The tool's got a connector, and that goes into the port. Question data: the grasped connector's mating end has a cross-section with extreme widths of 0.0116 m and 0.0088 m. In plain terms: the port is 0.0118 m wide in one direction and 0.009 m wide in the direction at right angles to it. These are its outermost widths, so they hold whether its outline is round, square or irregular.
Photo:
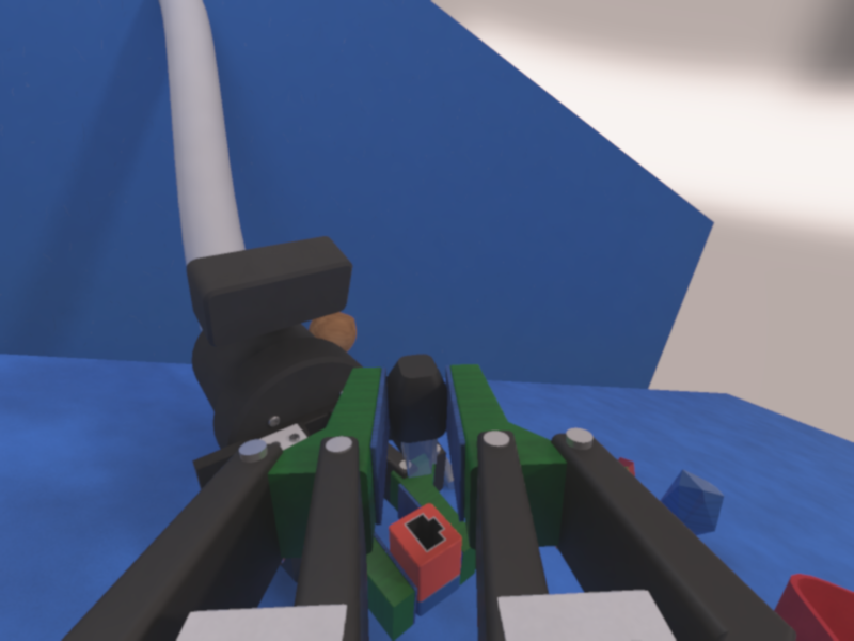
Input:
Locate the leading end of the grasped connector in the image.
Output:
[416, 460]
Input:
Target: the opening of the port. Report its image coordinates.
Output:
[424, 531]
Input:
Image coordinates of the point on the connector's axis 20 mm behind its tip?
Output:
[416, 408]
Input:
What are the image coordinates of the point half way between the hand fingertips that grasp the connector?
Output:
[416, 397]
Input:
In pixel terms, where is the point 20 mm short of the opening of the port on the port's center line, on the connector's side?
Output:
[424, 484]
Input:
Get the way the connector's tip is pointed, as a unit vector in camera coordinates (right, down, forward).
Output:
[-0.02, 0.87, 0.49]
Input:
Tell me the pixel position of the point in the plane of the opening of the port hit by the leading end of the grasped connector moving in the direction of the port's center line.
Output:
[416, 529]
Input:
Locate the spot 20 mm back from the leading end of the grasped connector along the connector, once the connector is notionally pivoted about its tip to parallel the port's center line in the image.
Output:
[415, 403]
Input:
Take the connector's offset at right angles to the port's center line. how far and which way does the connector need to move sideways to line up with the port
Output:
2.5 mm right
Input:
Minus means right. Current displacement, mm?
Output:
2.5 mm
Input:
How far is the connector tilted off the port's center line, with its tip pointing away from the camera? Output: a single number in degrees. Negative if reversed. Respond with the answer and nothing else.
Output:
5
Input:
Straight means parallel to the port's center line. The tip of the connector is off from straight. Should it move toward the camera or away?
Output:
toward
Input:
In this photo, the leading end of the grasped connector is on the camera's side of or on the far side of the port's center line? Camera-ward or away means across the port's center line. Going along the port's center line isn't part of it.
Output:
far side
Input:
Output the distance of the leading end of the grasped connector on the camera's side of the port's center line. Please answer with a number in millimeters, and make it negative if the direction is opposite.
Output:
-0.9
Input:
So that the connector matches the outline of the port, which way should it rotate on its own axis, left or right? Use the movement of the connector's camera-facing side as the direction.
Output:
right
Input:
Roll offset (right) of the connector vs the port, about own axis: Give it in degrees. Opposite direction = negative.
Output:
-23
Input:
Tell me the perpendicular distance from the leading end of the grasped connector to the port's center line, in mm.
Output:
2.7
